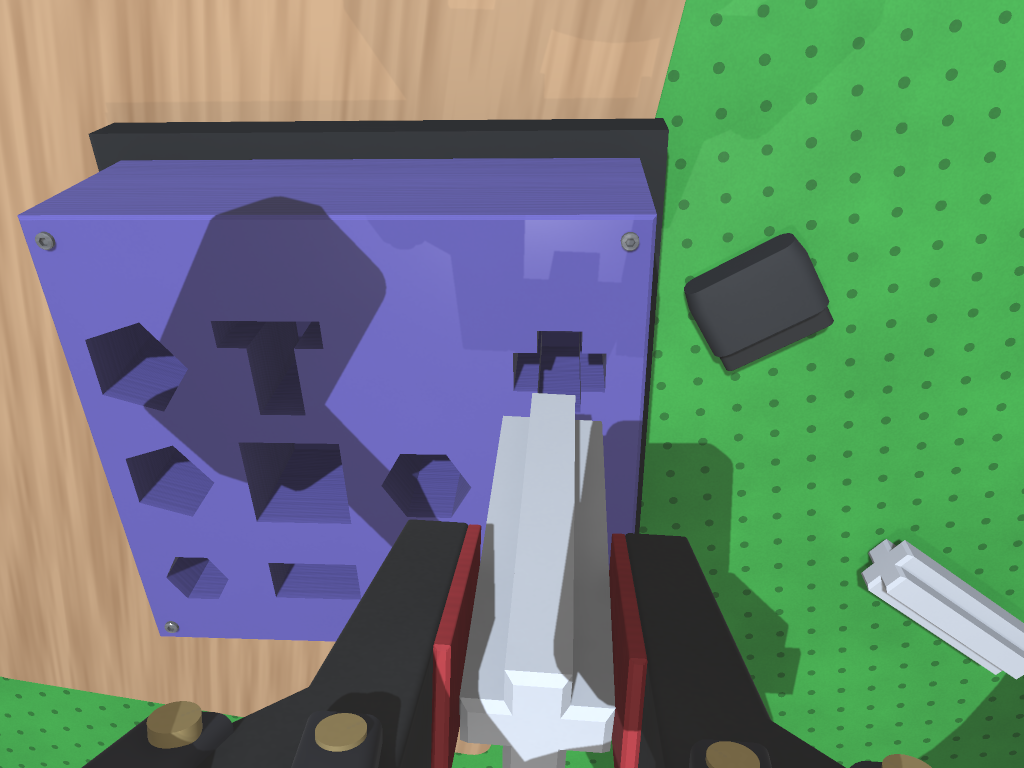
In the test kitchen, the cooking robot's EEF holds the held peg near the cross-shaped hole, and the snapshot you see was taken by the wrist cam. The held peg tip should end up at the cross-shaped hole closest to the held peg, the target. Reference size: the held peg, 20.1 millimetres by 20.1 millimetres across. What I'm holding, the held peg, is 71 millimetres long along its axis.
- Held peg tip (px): (551, 432)
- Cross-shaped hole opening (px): (559, 372)
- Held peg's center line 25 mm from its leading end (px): (547, 509)
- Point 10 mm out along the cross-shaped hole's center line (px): (558, 394)
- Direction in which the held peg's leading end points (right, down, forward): [0.07, -0.50, 0.87]
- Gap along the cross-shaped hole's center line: 28.1 mm
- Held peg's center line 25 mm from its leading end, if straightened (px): (549, 509)
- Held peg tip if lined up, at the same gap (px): (558, 438)
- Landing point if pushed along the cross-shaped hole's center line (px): (553, 367)
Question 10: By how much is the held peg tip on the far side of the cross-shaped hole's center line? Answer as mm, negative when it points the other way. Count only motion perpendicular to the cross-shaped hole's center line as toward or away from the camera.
-1.4
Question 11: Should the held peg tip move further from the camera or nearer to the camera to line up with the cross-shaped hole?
Further
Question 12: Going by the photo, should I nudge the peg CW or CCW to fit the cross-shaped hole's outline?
Nudge it 2.5° CCW.
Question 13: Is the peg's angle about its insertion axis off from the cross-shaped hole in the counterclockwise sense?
No.
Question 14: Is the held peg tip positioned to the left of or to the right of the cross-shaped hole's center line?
Left
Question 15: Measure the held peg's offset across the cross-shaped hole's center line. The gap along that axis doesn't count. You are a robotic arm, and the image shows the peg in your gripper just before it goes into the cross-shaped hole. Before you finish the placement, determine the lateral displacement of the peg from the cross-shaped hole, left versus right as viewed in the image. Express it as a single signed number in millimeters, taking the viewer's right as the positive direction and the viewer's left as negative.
-1.4 mm
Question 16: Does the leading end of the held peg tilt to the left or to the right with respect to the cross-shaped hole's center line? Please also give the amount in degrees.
Right, 0.7°
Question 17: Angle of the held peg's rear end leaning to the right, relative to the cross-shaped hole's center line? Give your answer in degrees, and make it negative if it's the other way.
-0.7
